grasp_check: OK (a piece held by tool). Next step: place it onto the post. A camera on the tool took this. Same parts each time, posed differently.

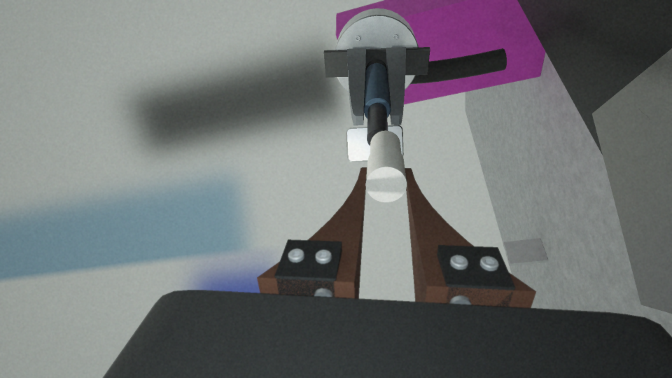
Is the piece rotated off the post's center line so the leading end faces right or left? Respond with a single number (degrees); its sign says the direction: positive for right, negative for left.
+1
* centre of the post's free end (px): x=377, y=140
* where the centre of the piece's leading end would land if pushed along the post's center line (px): x=385, y=140
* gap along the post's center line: 5.1 mm

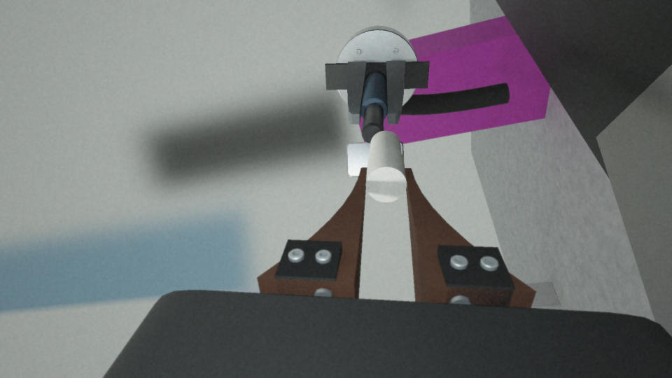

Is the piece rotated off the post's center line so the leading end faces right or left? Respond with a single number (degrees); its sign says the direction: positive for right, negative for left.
0
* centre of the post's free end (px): x=372, y=134
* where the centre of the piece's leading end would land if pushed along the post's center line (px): x=385, y=142
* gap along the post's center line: 2.4 mm

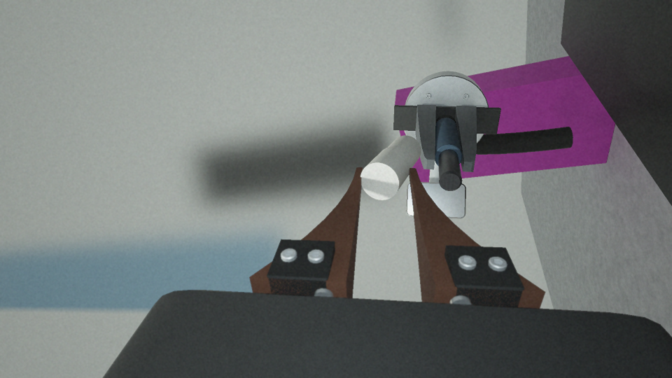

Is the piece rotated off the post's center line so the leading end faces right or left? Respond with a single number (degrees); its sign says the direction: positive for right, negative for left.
+11
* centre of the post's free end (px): x=450, y=181
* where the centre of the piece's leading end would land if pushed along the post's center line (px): x=406, y=148
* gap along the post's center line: 1.7 mm

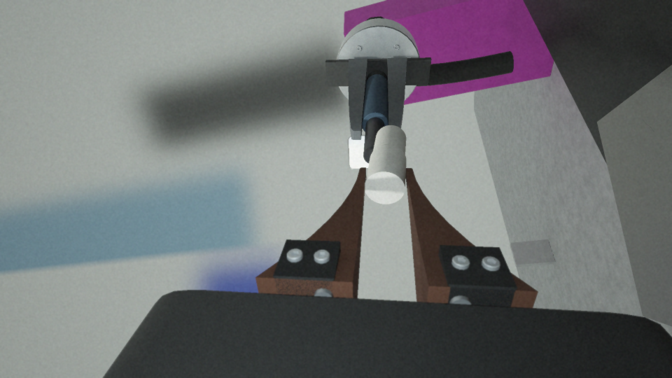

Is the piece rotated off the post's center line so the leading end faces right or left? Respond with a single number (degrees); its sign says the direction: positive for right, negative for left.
+5
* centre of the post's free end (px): x=373, y=156
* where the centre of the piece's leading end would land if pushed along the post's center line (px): x=390, y=137
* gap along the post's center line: 0.8 mm

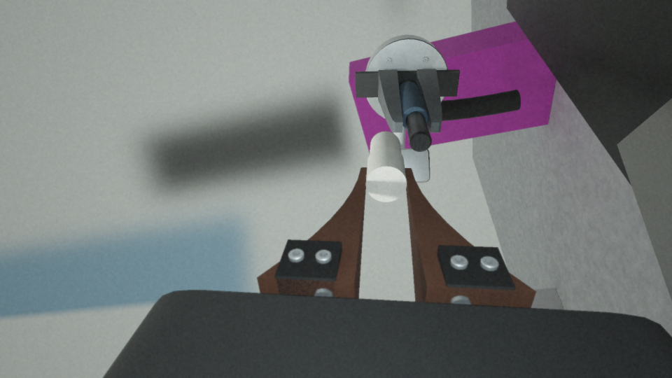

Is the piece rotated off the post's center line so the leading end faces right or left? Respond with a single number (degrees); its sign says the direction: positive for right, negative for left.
0
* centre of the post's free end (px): x=420, y=142
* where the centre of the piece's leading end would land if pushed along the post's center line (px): x=385, y=141
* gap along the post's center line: 5.8 mm

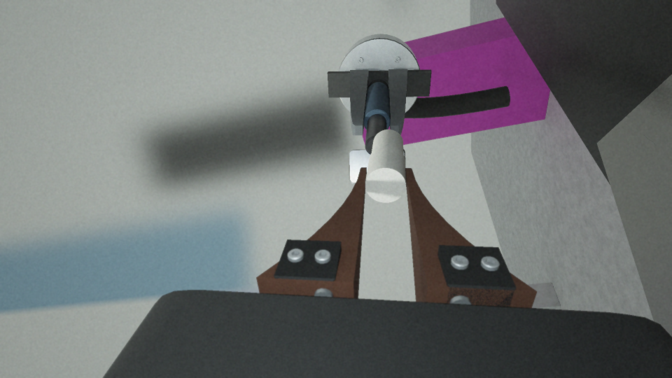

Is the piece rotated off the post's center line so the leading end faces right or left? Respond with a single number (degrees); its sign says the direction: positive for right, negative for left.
+2
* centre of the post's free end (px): x=376, y=146
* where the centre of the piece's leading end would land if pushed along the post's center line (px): x=388, y=142
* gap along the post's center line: 0.6 mm

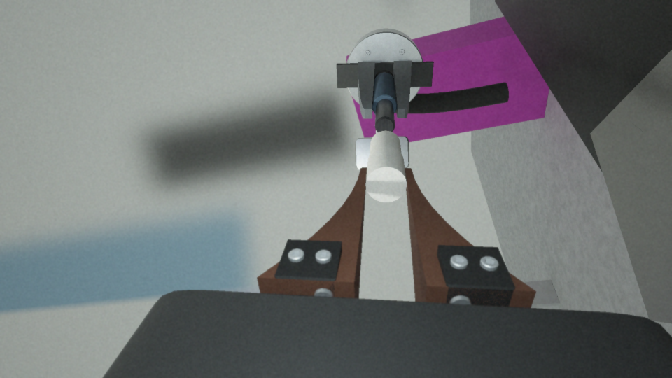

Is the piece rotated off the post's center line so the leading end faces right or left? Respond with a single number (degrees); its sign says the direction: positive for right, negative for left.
0
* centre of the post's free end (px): x=385, y=126
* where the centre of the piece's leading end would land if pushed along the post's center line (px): x=385, y=126
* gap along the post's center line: 30.0 mm

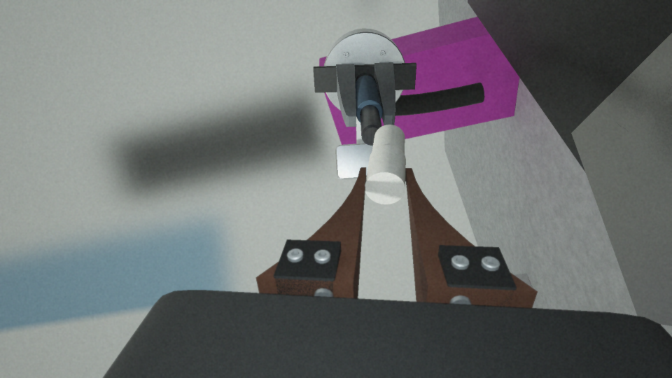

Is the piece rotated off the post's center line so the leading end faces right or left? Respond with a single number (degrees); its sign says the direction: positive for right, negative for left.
+9
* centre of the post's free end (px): x=372, y=136
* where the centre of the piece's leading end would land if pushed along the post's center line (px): x=388, y=135
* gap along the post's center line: 4.2 mm
